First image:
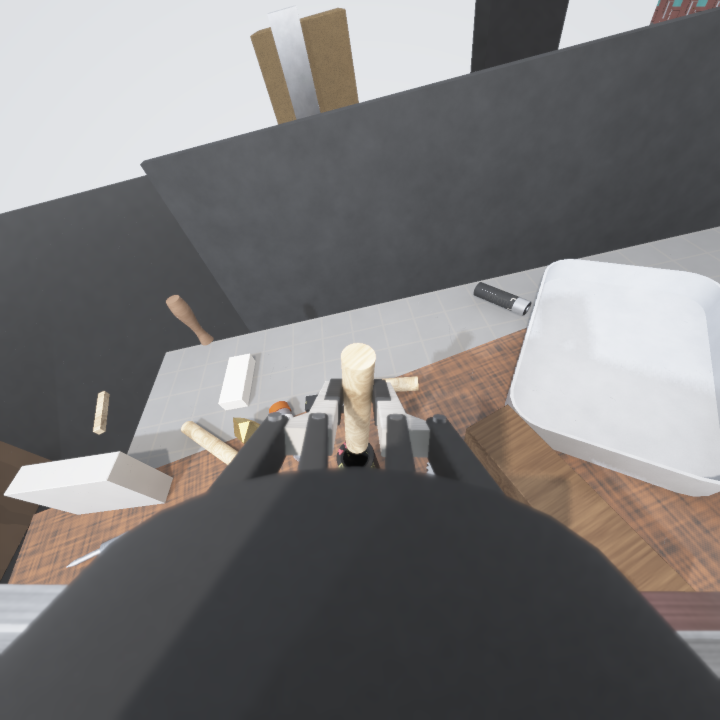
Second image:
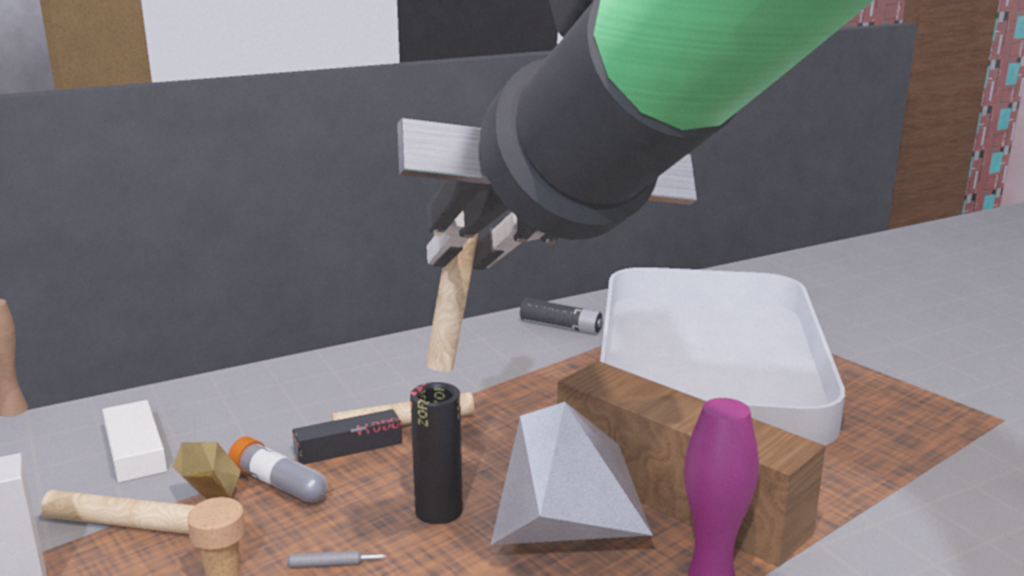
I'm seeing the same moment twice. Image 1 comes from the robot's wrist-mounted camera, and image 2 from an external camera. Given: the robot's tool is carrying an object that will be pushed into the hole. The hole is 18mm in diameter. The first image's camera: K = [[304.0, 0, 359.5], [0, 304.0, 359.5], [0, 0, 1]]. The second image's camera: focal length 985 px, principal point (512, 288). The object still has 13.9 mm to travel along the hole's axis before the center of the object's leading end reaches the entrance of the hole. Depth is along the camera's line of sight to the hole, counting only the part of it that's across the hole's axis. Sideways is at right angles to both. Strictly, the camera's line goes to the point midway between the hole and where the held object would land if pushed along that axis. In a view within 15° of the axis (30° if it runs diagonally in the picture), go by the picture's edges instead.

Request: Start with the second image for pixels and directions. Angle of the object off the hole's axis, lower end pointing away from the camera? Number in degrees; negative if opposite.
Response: -2
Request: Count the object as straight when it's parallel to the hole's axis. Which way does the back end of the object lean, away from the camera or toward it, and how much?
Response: Away from the camera, 2 degrees.
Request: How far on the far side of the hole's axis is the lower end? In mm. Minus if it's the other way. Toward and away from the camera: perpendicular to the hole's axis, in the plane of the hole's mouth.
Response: 4
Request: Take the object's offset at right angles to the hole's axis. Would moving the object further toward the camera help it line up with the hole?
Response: Yes
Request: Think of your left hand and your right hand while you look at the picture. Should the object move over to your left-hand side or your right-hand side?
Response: It should move over to the left-hand side.
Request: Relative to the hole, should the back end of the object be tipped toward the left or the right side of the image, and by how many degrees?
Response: Toward the left side, 11 degrees
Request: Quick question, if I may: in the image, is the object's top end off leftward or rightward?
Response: It is off 11° rightward.
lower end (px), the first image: (357, 442)
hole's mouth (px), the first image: (355, 455)
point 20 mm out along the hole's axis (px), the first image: (349, 444)
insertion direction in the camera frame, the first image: [0.18, 0.62, 0.76]
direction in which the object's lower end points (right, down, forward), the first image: [-0.01, 0.62, 0.78]
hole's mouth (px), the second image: (435, 392)
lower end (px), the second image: (439, 365)
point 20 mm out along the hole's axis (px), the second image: (434, 359)
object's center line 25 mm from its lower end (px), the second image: (447, 322)
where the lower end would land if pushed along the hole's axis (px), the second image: (440, 388)
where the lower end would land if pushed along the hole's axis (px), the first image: (360, 450)
